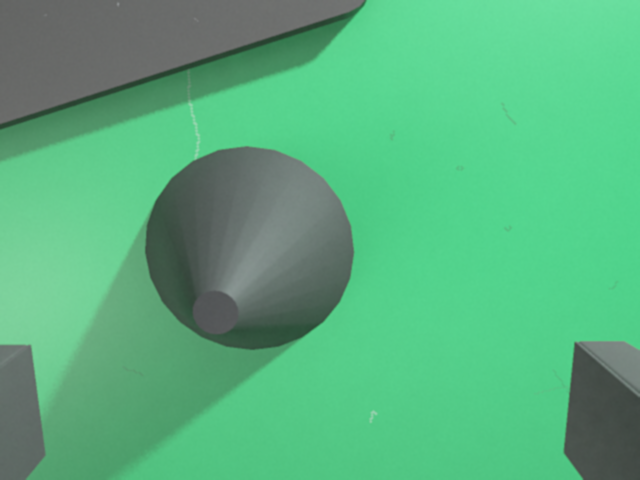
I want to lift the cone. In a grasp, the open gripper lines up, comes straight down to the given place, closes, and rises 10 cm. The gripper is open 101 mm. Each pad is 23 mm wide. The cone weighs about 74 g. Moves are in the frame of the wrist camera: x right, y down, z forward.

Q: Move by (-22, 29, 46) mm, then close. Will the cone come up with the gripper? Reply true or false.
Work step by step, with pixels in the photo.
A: Open fingertips: (46, 455) and (410, 453)
Their height above the table: 38 mm
Way in: clear.
Between the pads: nothing. They close 22 mm to the side of it.
Answer: false

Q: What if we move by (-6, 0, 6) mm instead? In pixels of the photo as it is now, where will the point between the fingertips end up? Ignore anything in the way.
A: (274, 391)

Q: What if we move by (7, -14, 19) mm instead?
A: (335, 312)

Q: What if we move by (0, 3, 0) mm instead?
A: (303, 417)

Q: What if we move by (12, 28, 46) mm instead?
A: (350, 448)

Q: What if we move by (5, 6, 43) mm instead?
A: (327, 375)

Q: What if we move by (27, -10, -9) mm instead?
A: (456, 355)

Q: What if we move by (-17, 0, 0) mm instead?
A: (212, 399)
